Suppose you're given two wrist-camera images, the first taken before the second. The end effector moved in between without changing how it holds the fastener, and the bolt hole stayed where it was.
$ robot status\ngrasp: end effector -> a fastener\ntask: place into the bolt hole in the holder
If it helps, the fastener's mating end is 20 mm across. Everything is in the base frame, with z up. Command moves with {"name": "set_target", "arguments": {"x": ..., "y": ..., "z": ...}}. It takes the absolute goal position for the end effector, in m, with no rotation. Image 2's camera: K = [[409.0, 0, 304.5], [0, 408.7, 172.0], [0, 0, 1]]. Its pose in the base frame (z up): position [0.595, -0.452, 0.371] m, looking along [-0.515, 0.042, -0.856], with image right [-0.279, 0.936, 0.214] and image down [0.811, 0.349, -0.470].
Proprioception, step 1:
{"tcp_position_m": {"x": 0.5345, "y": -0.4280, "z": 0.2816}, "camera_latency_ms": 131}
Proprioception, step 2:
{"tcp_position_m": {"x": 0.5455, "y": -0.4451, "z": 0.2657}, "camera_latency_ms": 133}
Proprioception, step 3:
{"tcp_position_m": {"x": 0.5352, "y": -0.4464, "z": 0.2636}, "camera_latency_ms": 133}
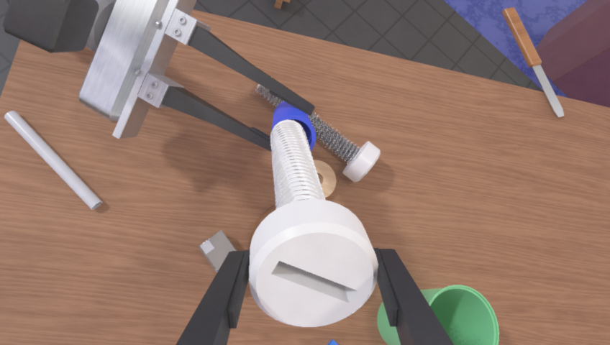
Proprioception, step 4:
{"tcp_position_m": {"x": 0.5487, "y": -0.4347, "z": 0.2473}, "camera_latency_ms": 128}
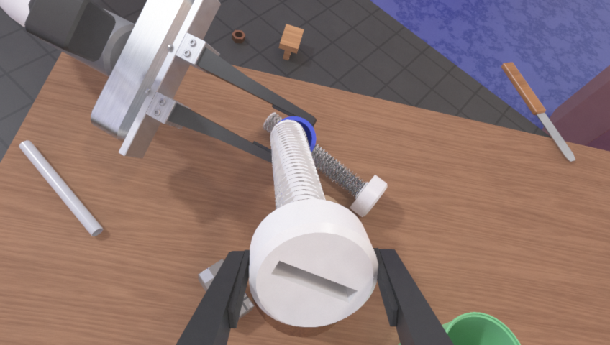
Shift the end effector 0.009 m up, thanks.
{"name": "set_target", "arguments": {"x": 0.5487, "y": -0.4347, "z": 0.2563}}
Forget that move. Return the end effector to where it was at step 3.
{"name": "set_target", "arguments": {"x": 0.5352, "y": -0.4464, "z": 0.2636}}
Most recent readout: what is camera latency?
128 ms
